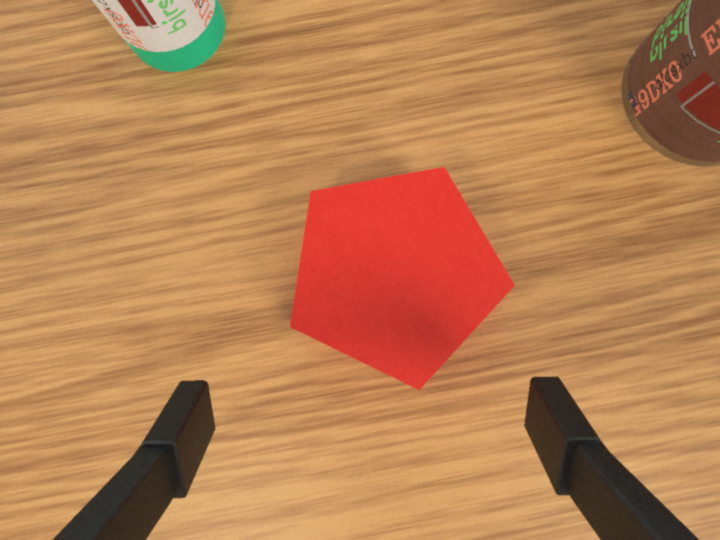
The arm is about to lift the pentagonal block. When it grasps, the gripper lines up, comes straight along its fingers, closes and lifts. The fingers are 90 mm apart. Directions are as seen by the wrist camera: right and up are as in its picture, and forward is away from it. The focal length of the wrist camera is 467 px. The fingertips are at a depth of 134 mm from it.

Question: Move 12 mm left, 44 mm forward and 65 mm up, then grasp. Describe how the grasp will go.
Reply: A finger hits the pentagonal block on the way in.

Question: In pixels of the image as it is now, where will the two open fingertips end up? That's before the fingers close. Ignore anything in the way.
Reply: (218, 202) and (454, 198)

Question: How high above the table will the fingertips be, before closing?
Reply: 22 mm
